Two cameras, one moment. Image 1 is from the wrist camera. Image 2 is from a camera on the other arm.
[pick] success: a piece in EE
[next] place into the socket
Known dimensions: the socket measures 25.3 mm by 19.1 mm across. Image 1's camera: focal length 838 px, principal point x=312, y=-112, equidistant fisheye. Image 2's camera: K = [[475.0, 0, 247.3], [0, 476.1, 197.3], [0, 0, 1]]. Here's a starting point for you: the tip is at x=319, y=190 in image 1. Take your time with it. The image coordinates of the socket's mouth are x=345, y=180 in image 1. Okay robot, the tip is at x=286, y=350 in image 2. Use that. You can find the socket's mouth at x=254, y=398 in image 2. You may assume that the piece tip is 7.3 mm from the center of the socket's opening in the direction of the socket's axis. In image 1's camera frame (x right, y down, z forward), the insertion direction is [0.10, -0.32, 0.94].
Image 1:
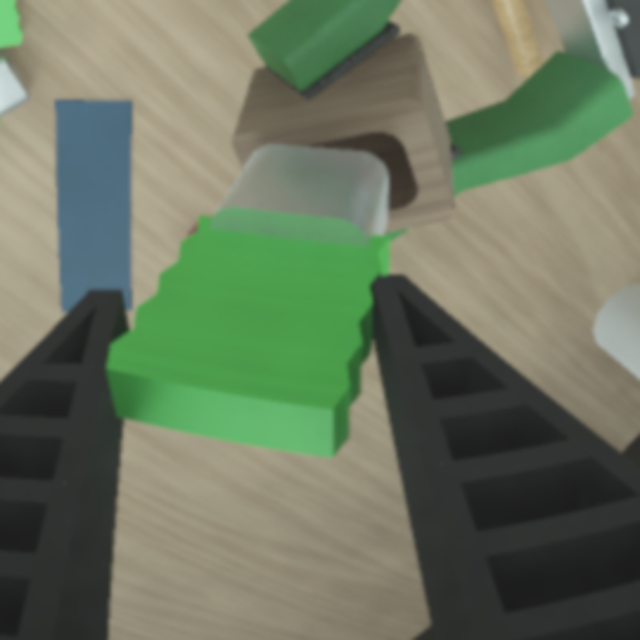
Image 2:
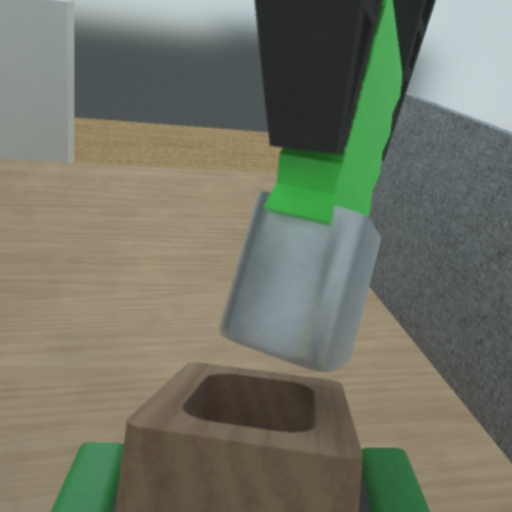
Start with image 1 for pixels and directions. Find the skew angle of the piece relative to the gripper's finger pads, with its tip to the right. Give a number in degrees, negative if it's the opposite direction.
18
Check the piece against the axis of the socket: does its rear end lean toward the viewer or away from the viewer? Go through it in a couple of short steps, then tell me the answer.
Tip at x=319, y=190
50 mm back along its center line: x=236, y=377
If it were straight, that would be at x=284, y=420
The difference has a component of 29.9 px toward the viewer
At about 4.22 px/mm, that's 29.9 / 4.22 = 7.1 mm
Its rear end leans asin(7.1 / 50) = 8° that way, so its tip points away from the viewer
Final answer: toward
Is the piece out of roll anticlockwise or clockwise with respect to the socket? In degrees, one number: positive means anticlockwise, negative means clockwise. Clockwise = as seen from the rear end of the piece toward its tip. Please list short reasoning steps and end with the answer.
Across its tip, its midline runs from x=255, y=183 to x=385, y=196
Matched to the socket, that would run from x=258, y=198 to x=383, y=180
So it's rolled about 16° clockwise
Final answer: -16
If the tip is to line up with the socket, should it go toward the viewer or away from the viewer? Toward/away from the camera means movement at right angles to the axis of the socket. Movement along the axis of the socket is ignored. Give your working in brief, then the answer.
Image 1: tip at x=319, y=190, socket at x=345, y=180
Image 2: tip at x=286, y=350, socket at x=254, y=398
Let g be the gap along the axis, d the offset away from image 1's camera, and s the offset to the right in image 1
s ≈ -4.4 mm
In image 1 it looks 2.3 mm out along the axis: 0.63 g + 0.78 d + 0.02 s = 2.3
In image 2 it looks 7.7 mm out along the axis: 0.96 g + 0.13 d - 0.25 s = 7.7
Solving: g = 7.3 mm, d = -2.8 mm
Final answer: away
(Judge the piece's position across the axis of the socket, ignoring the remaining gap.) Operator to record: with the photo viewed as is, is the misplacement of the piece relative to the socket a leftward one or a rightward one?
Leftward
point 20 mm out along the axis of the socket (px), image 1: x=337, y=253
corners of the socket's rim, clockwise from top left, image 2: x=210, y=370, x=313, y=384, x=317, y=437, x=173, y=416
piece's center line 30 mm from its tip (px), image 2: x=333, y=177
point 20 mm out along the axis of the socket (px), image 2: x=266, y=269
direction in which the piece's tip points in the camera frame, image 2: [-0.28, 0.95, -0.15]
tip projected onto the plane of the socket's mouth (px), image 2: x=282, y=396
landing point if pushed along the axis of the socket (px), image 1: x=323, y=165
